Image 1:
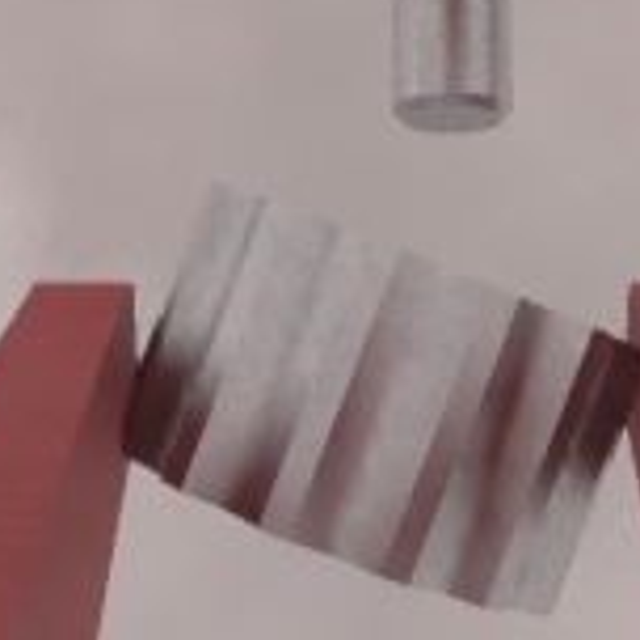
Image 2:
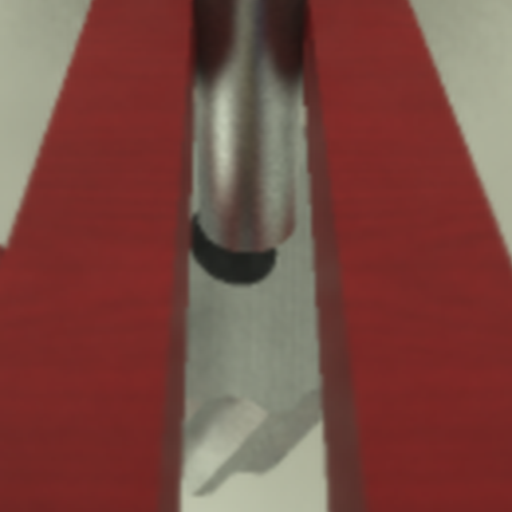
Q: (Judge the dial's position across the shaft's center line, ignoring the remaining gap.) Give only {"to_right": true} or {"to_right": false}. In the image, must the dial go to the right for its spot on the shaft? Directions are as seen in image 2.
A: {"to_right": true}
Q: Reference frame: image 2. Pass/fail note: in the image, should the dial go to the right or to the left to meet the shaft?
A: To the right
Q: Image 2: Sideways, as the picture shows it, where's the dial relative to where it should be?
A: Too far left
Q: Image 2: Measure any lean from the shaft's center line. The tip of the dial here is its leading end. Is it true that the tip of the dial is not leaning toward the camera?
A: No
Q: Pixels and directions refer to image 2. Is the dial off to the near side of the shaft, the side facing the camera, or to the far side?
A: far
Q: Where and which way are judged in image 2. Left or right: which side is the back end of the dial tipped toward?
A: Left
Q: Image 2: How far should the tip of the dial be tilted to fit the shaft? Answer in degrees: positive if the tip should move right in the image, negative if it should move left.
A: -21°
